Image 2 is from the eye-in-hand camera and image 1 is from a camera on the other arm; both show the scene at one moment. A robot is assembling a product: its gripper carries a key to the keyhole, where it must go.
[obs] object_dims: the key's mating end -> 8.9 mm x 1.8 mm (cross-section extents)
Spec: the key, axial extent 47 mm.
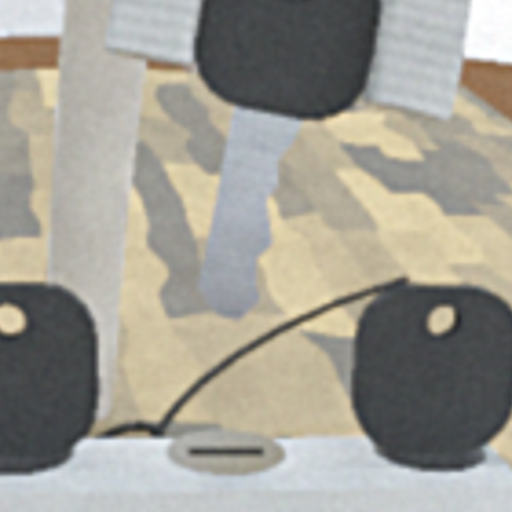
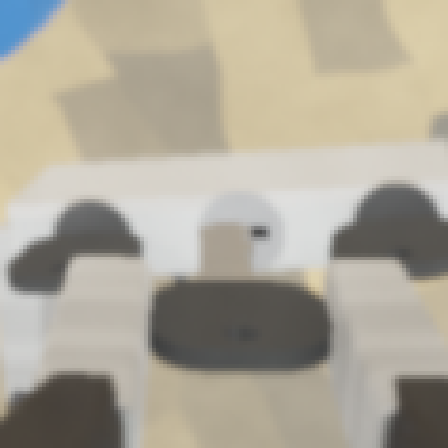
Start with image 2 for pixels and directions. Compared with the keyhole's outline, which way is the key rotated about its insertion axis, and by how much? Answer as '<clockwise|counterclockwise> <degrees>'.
clockwise 7
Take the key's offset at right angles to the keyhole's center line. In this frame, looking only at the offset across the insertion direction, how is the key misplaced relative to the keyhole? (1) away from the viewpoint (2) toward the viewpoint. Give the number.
2
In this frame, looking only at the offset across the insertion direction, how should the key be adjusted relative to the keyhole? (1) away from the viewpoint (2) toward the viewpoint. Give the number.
1
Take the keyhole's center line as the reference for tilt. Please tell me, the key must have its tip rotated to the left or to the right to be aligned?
To the right.
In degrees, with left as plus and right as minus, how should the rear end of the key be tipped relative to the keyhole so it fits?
+9°
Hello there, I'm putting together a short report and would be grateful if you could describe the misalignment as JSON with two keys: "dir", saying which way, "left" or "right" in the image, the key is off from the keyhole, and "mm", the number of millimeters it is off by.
{"dir": "left", "mm": 2}
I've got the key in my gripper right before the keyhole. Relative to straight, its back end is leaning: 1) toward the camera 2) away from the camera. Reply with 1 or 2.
1
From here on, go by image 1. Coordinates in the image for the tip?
[229, 316]
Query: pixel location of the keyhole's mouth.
[226, 451]
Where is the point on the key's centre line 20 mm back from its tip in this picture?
[261, 159]
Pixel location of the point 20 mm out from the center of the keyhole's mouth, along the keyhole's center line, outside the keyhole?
[229, 293]
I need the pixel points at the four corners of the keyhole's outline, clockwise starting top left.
[188, 448], [262, 448], [264, 454], [188, 455]
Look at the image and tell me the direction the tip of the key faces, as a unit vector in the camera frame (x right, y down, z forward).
[-0.18, 0.93, 0.32]
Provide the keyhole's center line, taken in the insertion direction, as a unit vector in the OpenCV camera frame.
[0.00, 0.94, 0.33]
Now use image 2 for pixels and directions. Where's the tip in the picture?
[227, 227]
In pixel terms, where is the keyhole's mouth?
[241, 233]
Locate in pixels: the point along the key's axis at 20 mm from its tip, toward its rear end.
[233, 274]
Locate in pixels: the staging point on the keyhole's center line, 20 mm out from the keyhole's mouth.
[223, 278]
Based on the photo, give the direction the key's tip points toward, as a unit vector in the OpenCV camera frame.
[0.04, -0.19, 0.98]
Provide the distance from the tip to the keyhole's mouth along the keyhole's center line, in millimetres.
16
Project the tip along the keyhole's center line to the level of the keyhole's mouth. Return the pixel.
[241, 196]
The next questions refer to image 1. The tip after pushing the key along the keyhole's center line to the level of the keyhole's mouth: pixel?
[226, 432]
